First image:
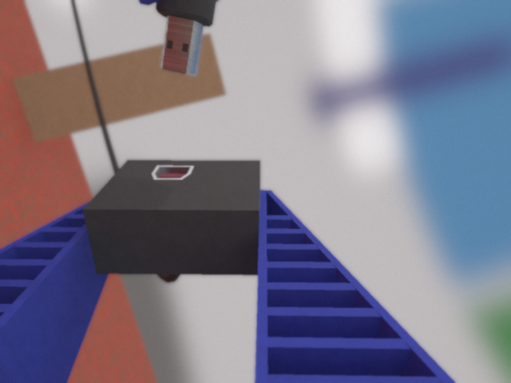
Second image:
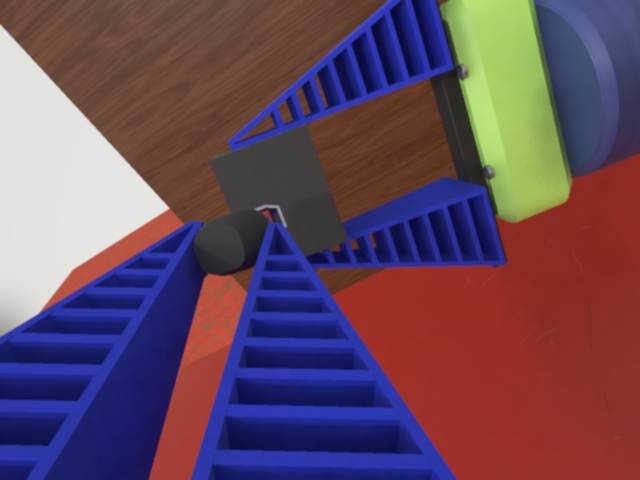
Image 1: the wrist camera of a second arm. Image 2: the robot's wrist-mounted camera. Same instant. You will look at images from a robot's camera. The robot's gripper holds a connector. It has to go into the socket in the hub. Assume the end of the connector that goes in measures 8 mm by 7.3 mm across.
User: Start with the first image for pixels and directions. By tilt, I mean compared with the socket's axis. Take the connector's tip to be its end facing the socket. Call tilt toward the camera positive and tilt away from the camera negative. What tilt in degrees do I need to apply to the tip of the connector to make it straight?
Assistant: -8°
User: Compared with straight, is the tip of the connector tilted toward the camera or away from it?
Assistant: The tip is tilted 8° toward the camera.
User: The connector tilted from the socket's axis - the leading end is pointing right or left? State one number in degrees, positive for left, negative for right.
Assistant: 13
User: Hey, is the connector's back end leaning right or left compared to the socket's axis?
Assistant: Right
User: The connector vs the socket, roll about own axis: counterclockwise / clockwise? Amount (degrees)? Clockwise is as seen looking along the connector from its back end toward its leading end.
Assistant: Clockwise, 1°
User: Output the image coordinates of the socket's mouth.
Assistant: (171, 172)
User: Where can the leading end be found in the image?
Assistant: (177, 72)
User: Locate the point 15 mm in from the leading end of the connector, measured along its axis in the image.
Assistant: (186, 5)
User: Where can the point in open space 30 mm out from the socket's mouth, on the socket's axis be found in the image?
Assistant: (159, 54)
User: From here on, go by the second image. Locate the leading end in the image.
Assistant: (260, 231)
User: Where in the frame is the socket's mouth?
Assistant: (268, 221)
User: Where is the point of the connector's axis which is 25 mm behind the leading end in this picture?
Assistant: (226, 246)
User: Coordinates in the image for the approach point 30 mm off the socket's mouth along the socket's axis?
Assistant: (265, 248)
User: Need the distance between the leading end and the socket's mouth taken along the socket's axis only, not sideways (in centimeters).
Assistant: 2.59 cm
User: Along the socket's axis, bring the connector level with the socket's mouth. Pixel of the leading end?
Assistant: (263, 210)
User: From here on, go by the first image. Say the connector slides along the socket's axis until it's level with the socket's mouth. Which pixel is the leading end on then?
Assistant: (185, 172)
